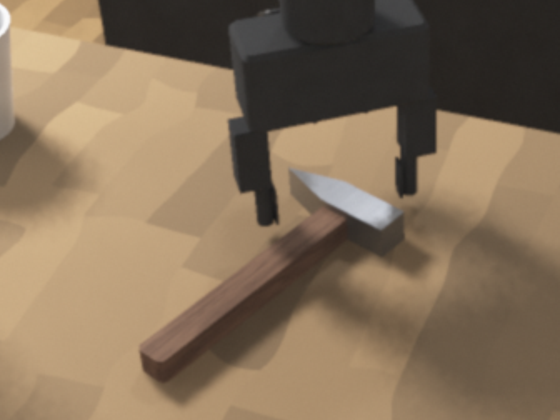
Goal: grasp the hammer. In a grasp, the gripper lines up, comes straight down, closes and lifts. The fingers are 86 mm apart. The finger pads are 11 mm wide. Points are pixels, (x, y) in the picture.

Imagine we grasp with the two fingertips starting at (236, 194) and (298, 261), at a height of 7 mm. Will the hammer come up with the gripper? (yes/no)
no
